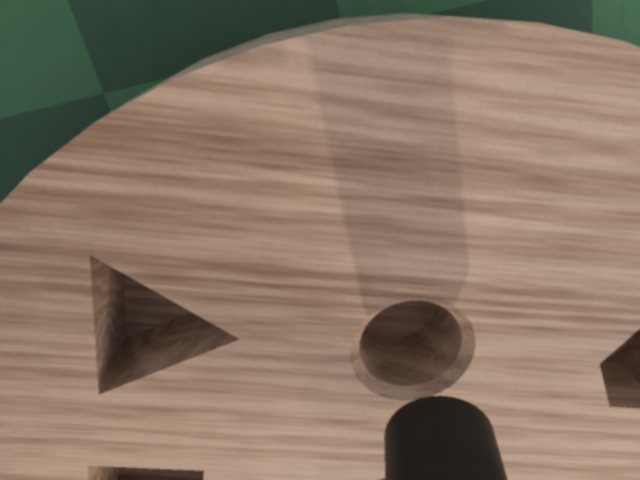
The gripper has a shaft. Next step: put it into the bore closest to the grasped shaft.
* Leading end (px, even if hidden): (437, 430)
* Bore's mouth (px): (412, 351)
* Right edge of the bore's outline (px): (463, 334)
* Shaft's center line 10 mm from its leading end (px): (444, 475)
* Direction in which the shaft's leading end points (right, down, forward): [0.09, -0.40, 0.91]

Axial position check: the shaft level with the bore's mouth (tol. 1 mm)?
No
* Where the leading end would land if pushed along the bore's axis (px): (423, 389)
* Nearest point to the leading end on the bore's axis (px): (426, 389)

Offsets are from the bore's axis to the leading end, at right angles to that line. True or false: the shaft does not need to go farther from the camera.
True

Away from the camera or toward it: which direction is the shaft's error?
Away from the camera.

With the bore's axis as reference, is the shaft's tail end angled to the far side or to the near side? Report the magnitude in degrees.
3° to the near side

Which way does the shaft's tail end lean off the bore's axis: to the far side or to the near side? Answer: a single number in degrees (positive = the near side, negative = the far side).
3

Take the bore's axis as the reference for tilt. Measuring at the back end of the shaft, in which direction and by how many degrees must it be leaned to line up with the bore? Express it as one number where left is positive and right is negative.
-8°

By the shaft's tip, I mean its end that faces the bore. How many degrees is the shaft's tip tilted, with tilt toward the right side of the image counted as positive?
8°
